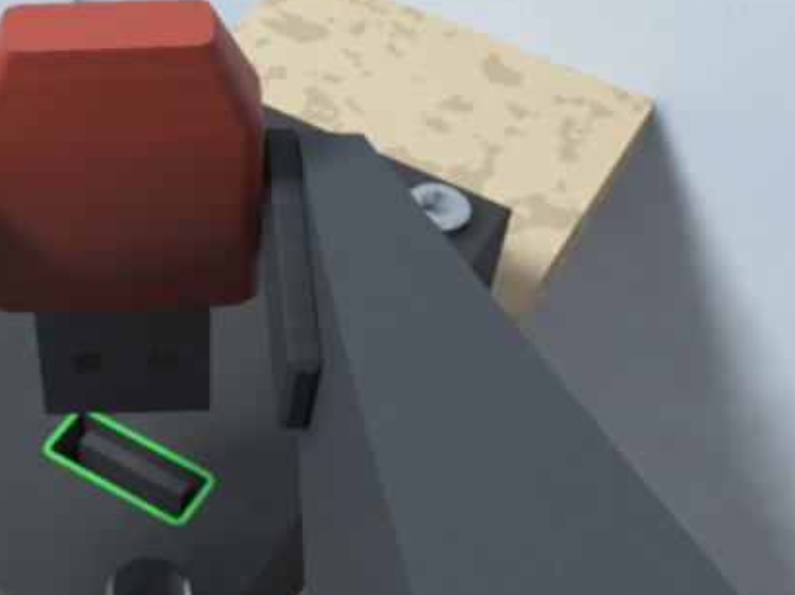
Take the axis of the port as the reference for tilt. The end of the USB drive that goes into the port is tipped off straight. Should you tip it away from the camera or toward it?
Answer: away
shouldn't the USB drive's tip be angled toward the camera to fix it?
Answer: no
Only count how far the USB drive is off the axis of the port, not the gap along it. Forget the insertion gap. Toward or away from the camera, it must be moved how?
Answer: Away from the camera
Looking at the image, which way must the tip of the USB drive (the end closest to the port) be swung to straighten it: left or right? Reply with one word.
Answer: left
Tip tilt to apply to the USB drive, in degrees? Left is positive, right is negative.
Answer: +3.6°
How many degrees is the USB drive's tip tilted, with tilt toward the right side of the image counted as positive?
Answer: 3.6°
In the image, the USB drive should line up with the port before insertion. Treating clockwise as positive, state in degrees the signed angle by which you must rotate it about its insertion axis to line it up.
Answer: +33.4°
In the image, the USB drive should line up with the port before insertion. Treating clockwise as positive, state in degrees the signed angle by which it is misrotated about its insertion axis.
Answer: -33.4°
